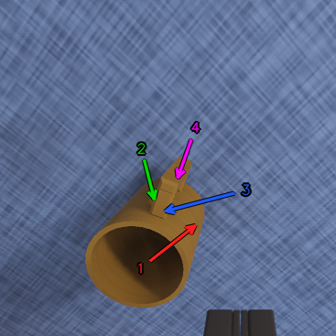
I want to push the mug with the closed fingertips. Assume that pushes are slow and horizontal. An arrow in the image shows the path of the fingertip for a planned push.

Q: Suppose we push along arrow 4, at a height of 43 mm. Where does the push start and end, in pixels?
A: From (191, 140) to (177, 177)

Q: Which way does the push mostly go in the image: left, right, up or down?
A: down

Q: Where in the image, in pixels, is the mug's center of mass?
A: (160, 225)

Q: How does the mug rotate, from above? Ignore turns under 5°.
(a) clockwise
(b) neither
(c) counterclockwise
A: b
